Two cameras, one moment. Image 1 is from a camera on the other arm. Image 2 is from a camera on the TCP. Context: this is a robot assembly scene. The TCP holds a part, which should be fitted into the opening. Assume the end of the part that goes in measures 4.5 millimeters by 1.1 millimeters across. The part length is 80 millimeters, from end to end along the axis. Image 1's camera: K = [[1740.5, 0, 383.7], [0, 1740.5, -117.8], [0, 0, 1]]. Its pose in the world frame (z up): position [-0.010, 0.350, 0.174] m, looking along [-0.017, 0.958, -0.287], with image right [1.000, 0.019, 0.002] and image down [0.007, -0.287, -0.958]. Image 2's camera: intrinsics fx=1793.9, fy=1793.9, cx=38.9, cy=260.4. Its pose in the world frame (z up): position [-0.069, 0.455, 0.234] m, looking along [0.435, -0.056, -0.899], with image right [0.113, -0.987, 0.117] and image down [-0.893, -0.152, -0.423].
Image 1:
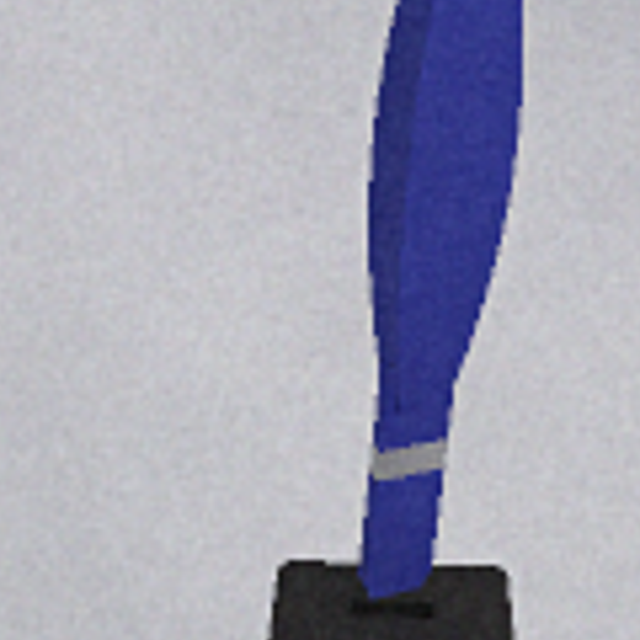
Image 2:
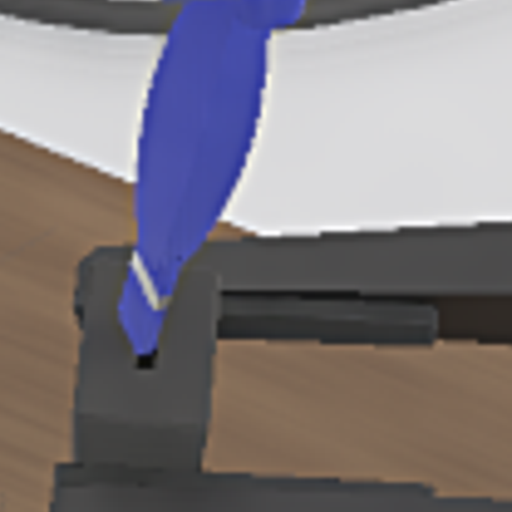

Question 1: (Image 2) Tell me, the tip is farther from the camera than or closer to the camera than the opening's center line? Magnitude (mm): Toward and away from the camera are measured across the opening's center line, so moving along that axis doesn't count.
0.0 mm
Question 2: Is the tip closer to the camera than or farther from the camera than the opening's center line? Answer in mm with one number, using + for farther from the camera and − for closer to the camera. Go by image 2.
0.0
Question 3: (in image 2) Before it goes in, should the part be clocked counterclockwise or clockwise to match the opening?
clockwise
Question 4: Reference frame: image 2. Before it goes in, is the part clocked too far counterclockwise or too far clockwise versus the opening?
counterclockwise
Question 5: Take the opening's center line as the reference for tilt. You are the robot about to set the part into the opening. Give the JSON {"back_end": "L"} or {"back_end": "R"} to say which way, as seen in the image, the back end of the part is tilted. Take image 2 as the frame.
{"back_end": "R"}
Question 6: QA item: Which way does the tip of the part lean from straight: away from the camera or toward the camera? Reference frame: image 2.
The tip leans 4.6° toward the camera.
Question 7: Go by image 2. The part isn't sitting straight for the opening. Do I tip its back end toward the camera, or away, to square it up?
Toward
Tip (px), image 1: [393, 589]
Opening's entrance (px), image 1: [392, 609]
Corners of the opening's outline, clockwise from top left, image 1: [351, 601], [433, 603], [433, 617], [350, 615]
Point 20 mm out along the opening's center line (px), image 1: [398, 291]
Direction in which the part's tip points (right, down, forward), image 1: [-0.10, 0.96, 0.26]
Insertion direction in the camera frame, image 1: [-0.02, 0.99, 0.16]
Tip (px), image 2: [133, 336]
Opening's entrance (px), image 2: [148, 341]
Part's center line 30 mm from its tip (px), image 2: [198, 121]
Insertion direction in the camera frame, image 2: [0.01, 0.45, 0.89]
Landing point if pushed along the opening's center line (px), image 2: [133, 339]
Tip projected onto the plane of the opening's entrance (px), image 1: [393, 598]
